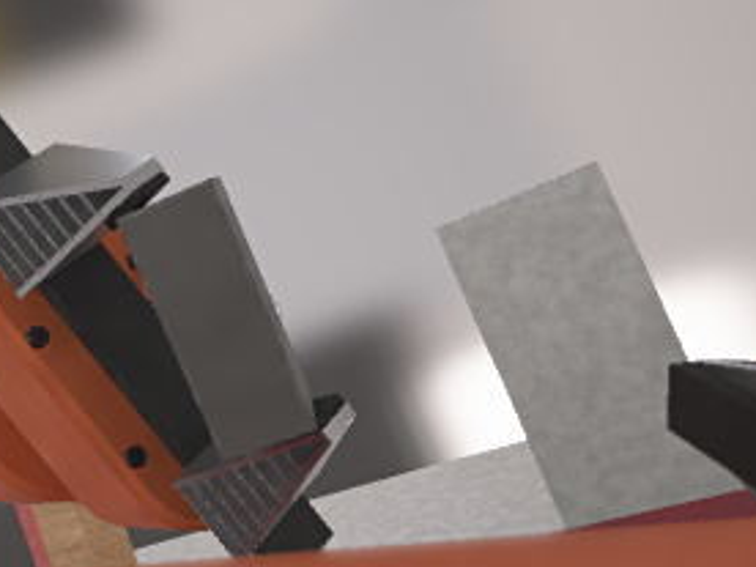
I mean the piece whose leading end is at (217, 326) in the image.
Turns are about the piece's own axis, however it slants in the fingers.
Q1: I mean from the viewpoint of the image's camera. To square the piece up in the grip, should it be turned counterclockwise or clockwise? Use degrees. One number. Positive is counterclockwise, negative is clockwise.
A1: 15

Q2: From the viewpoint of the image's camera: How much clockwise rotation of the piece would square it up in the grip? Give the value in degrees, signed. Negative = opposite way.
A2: -15
